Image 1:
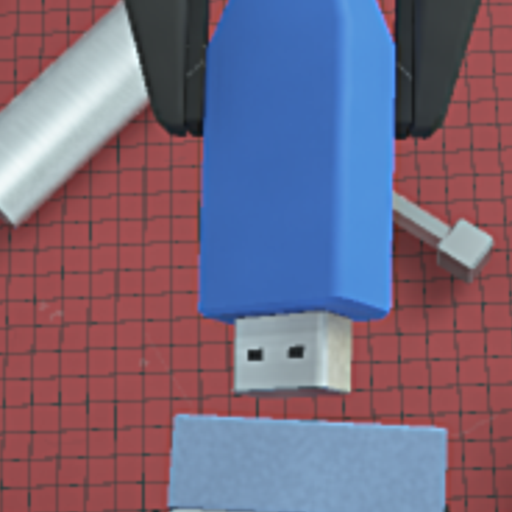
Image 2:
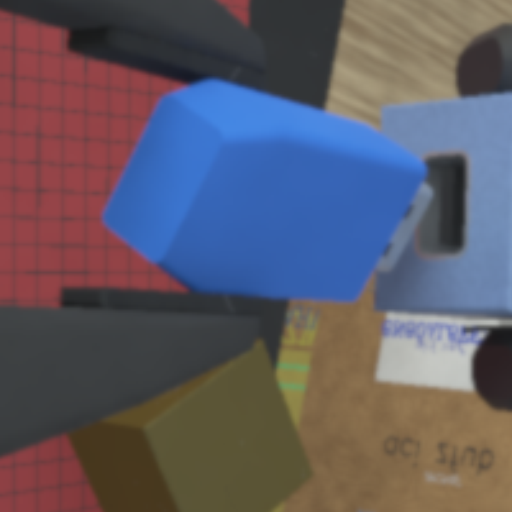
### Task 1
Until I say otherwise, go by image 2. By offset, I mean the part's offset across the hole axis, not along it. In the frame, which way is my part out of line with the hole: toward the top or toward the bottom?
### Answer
bottom
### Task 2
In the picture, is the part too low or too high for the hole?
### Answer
It's too low in the picture.
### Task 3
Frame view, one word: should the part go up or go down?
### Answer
up
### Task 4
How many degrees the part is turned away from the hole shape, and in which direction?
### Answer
32° clockwise
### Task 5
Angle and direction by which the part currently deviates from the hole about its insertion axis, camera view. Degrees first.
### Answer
32° clockwise
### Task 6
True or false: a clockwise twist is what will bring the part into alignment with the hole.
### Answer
False
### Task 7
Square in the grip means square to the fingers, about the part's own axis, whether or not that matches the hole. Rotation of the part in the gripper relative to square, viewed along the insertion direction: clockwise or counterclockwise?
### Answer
Clockwise
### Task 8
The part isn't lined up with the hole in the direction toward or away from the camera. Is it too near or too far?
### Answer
Too far
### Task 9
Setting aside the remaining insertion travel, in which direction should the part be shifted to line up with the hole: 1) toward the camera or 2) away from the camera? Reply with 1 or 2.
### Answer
1
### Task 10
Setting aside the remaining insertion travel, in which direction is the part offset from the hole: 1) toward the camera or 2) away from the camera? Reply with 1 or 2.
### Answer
2
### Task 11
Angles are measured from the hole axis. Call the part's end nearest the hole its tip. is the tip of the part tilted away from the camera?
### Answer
yes
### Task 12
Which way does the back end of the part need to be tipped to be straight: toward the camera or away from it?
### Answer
The back end needs to be tipped away from the camera.
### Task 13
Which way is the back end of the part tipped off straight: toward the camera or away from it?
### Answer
The back end is tipped toward the camera.
